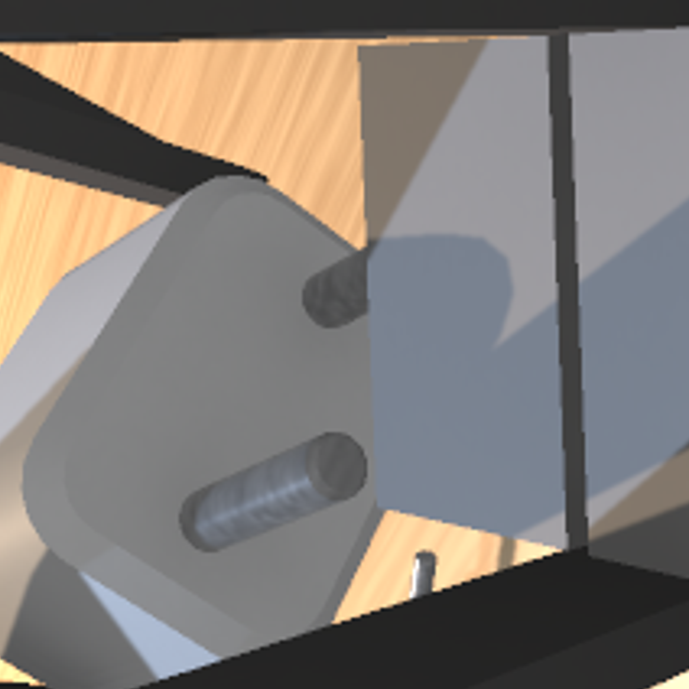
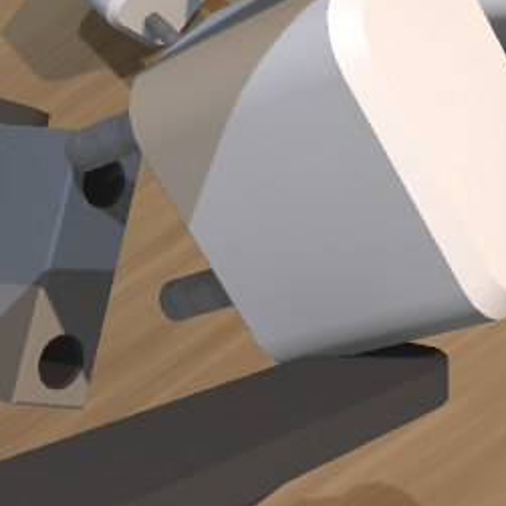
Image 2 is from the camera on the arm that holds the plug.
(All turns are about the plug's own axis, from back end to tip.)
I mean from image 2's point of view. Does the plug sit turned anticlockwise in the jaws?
Yes
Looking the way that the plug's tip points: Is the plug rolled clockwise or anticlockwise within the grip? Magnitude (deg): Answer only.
23.4° anticlockwise
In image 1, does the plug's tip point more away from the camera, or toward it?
Toward
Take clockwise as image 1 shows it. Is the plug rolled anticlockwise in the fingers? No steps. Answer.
No
